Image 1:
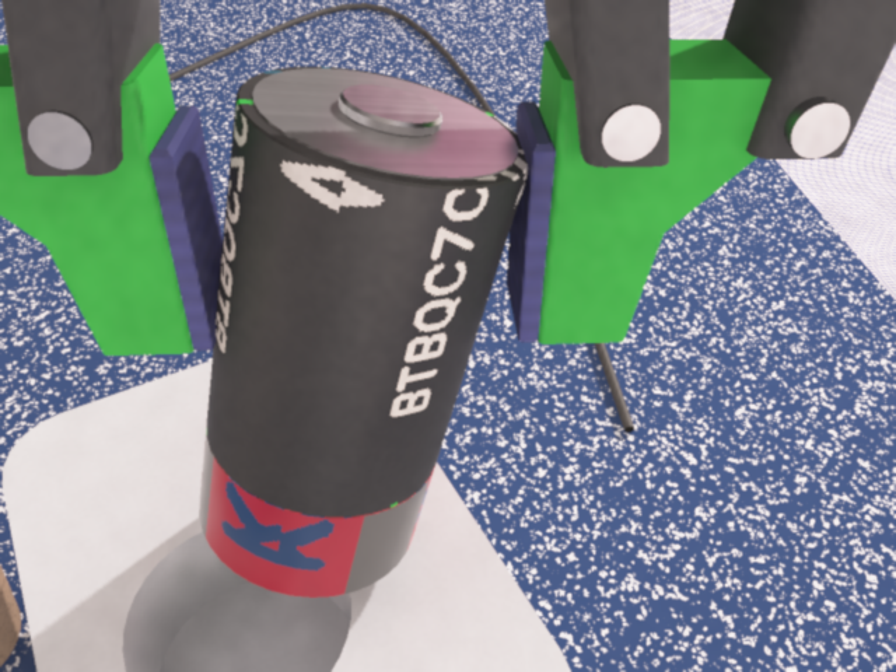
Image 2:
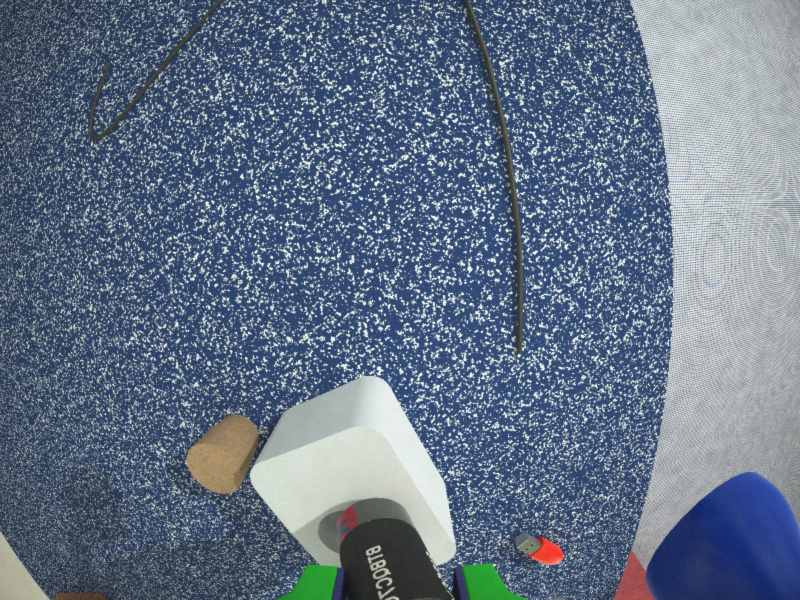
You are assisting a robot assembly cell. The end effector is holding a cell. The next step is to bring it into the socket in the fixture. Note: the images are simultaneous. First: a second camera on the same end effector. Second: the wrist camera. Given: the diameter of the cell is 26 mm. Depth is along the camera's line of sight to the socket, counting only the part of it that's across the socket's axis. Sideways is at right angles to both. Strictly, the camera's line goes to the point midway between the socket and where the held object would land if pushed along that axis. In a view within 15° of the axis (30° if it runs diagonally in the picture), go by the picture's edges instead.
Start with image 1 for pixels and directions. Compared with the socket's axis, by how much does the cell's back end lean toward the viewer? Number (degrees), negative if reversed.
-5

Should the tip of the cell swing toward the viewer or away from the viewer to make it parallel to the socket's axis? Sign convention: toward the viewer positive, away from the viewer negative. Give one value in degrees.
-5

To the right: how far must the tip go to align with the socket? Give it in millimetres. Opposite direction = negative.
-11.1

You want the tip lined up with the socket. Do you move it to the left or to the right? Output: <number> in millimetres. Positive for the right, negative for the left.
-11.1

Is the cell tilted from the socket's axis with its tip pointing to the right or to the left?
Left

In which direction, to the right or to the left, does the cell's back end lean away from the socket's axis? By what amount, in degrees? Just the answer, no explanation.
16 degrees right

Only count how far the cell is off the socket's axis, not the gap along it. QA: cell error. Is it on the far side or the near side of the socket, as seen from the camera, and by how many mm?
Far side, 7.0 mm

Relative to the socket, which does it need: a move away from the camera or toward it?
toward
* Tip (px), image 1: (310, 509)
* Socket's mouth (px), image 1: (239, 616)
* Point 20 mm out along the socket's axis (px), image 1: (205, 525)
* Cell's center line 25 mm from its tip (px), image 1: (343, 345)
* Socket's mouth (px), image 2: (353, 535)
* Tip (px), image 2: (373, 528)
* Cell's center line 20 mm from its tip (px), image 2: (385, 563)
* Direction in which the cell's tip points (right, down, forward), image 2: [-0.24, -0.01, 0.97]
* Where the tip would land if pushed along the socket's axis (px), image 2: (374, 516)
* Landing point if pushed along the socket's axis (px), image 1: (315, 536)
